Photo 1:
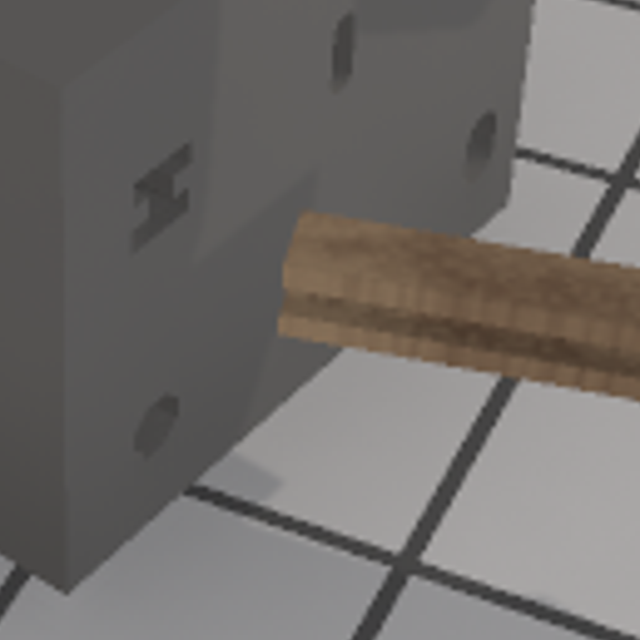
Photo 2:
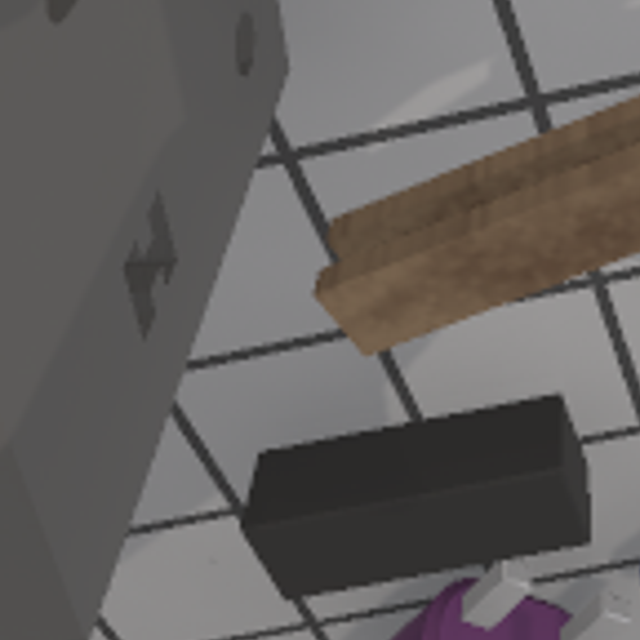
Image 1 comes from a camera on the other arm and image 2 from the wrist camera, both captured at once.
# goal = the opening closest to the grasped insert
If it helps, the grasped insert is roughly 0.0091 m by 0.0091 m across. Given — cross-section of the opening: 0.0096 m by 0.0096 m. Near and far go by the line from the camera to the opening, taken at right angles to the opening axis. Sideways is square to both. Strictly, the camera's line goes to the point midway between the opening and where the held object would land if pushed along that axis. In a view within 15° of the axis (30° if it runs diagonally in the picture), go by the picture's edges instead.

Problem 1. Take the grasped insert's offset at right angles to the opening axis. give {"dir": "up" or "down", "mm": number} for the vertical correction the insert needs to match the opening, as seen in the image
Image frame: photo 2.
{"dir": "up", "mm": 3}
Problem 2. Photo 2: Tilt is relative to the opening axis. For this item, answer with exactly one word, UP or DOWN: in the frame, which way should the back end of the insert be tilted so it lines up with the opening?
DOWN
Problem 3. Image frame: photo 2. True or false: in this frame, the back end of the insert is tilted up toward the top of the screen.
True
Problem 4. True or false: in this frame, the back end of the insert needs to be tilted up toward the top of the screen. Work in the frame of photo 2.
False
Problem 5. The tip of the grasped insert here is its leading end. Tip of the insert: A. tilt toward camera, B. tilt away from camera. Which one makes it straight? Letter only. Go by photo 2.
A
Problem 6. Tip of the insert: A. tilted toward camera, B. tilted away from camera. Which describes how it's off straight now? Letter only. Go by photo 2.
B
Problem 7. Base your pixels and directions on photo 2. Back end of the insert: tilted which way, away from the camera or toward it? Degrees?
Toward the camera, 18°
